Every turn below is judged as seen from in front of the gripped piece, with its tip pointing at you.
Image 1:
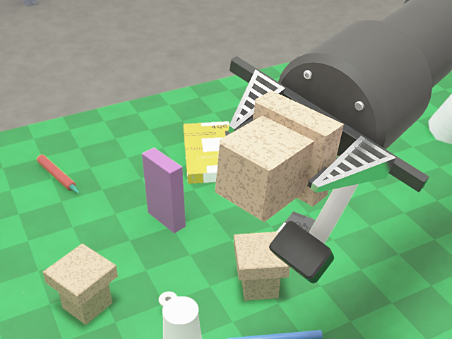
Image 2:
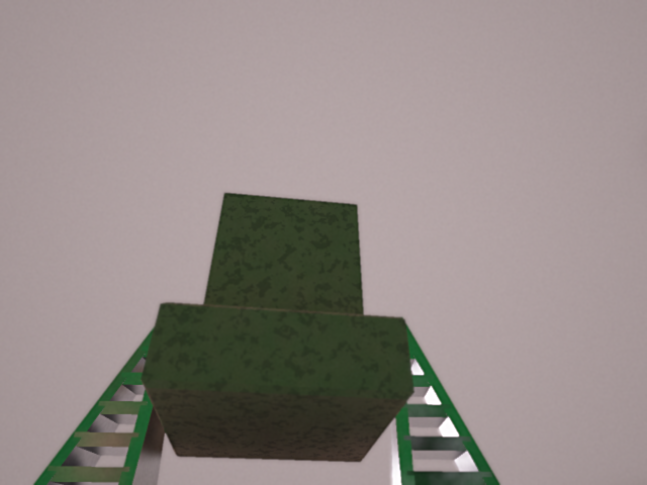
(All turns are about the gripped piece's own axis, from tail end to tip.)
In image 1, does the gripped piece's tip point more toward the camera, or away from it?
toward
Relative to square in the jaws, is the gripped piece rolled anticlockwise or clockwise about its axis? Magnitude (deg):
anticlockwise, 9°
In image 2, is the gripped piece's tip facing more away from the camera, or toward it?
away
